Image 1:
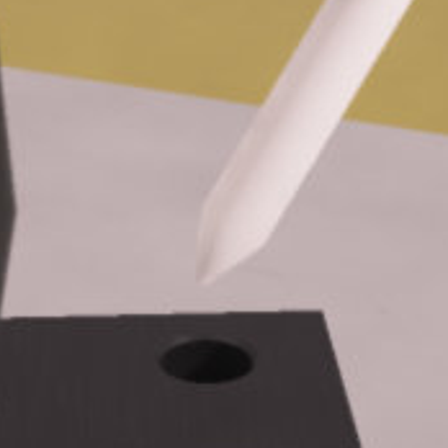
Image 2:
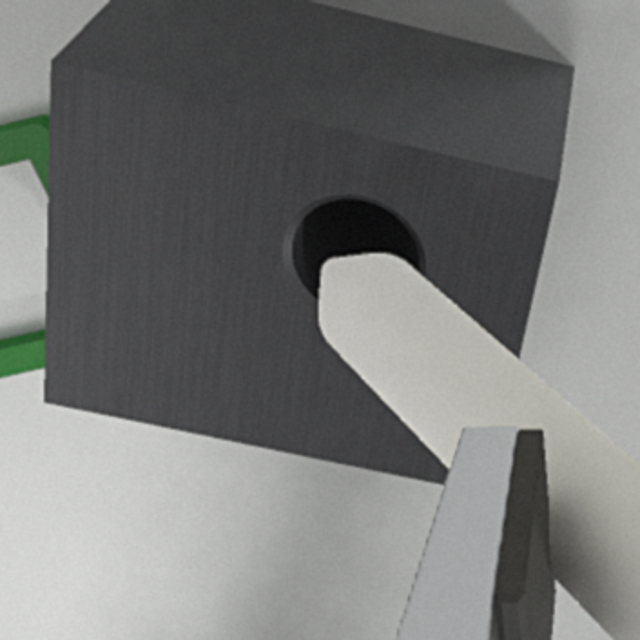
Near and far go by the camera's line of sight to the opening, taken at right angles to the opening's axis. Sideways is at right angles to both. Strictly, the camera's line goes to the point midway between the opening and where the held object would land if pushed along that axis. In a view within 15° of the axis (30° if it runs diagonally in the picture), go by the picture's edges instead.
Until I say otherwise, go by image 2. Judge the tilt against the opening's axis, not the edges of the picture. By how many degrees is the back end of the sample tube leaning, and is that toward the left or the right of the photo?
28°, toward the right.
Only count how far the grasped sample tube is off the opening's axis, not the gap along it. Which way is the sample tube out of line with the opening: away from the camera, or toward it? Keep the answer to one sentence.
It is out of line toward the camera.
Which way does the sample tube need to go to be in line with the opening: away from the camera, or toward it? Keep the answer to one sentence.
It needs to go away from the camera.
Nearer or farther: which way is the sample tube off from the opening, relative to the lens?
Nearer
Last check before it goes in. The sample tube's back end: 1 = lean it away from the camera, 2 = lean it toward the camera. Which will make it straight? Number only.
1
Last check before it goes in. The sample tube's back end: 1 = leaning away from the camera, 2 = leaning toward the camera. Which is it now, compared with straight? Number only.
2
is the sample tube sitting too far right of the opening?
no
